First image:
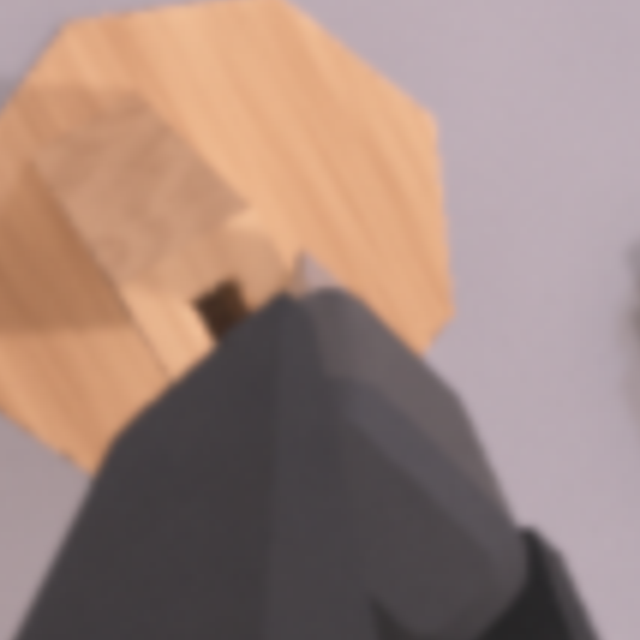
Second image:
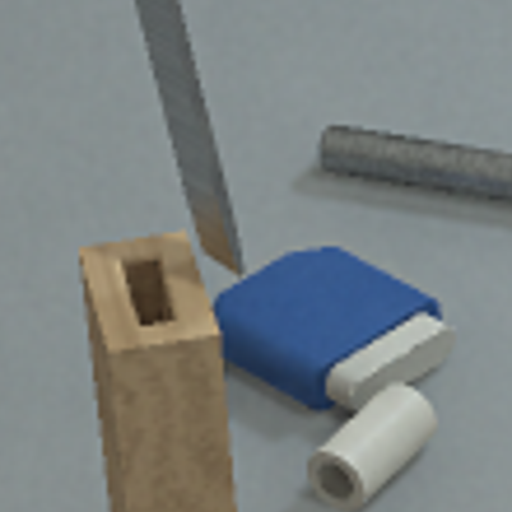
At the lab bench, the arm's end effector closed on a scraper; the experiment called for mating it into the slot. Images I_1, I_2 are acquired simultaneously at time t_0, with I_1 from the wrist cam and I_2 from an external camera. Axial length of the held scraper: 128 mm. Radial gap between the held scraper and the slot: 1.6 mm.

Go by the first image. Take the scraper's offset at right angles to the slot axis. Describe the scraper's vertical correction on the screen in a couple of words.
Move it down

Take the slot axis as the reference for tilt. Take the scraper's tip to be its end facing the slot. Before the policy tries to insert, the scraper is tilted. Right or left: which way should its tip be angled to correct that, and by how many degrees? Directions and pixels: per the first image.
Left, 12 degrees

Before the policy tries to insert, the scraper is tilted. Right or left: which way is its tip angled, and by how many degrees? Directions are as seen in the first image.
Right, 12 degrees

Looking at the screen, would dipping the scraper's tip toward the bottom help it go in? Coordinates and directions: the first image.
No

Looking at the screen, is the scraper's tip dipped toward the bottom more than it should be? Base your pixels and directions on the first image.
Yes

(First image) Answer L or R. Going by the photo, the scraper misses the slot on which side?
R

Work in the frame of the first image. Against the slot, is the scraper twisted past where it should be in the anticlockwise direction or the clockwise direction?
anticlockwise

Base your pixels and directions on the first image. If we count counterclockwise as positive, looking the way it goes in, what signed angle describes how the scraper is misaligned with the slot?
16°

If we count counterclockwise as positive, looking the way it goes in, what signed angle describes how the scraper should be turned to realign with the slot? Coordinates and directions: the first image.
-16°
